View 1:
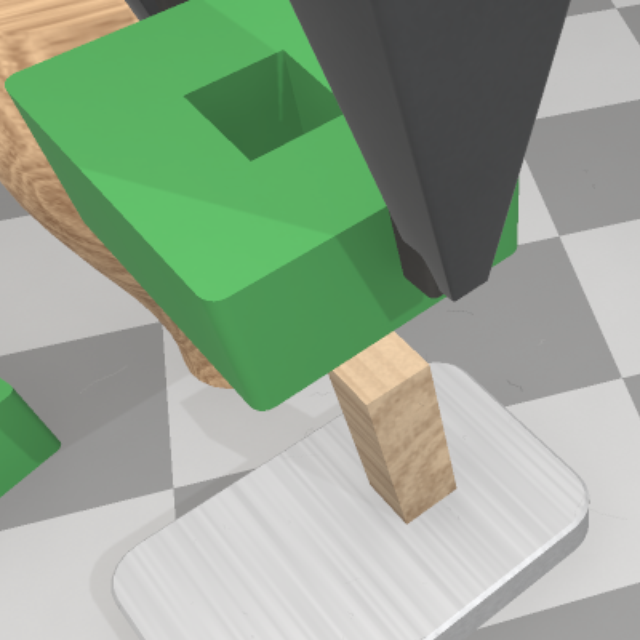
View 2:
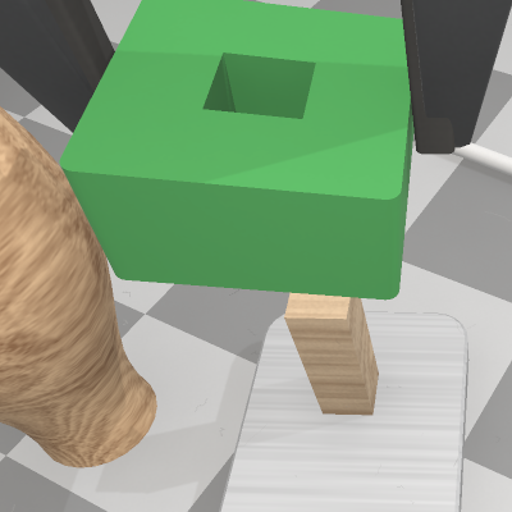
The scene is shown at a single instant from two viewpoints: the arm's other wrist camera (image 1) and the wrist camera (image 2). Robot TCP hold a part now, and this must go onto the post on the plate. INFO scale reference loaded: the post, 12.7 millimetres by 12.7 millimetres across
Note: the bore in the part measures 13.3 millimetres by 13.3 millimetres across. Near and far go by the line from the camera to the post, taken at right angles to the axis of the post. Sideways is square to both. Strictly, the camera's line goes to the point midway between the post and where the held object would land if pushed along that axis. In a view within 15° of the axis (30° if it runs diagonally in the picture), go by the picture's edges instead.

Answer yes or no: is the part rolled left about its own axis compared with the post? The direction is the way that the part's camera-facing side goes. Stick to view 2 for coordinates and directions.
no
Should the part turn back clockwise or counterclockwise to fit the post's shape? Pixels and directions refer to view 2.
clockwise
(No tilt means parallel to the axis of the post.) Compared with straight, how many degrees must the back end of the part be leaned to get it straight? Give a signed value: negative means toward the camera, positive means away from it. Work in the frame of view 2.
+3°
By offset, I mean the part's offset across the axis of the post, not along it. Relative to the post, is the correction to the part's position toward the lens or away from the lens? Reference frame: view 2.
Away from the lens
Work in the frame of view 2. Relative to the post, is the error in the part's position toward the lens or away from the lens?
Toward the lens
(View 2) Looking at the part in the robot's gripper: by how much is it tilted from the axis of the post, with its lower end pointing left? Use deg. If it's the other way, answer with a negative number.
6
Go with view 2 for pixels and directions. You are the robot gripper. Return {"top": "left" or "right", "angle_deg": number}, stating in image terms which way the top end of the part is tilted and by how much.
{"top": "right", "angle_deg": 6}
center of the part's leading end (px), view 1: (303, 232)
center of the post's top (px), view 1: (376, 362)
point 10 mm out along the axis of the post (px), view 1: (363, 320)
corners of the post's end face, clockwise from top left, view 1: (323, 360), (385, 323), (429, 364), (366, 405)
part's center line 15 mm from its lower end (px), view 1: (278, 140)
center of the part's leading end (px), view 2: (280, 195)
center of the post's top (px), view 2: (320, 294)
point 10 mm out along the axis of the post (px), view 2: (309, 261)
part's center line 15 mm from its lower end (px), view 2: (267, 116)
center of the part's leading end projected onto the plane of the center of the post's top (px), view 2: (319, 312)
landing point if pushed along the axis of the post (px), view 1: (354, 379)
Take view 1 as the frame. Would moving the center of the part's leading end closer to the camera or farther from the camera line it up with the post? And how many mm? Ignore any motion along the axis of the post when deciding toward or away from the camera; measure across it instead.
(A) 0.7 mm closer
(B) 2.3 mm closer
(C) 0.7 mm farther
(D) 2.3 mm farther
D
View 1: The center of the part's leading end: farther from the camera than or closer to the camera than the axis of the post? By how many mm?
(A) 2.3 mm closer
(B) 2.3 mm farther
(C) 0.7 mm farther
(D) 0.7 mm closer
A
